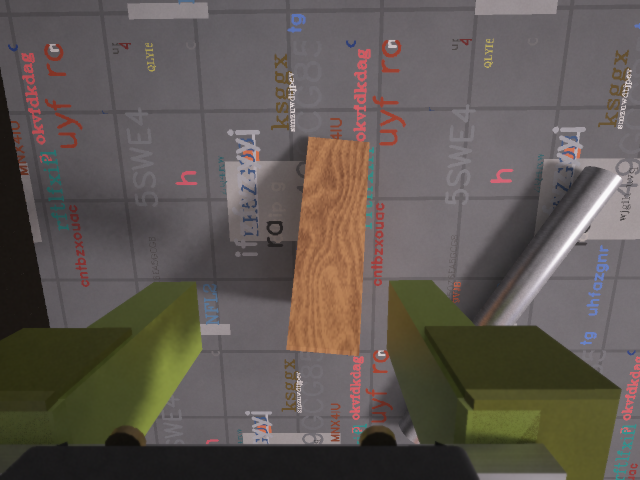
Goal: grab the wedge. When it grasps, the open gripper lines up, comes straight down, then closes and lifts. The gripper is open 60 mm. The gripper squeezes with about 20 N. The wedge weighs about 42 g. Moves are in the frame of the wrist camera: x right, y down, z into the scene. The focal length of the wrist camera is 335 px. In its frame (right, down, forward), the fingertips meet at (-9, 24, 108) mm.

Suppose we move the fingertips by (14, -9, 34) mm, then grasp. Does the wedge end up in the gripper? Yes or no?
No
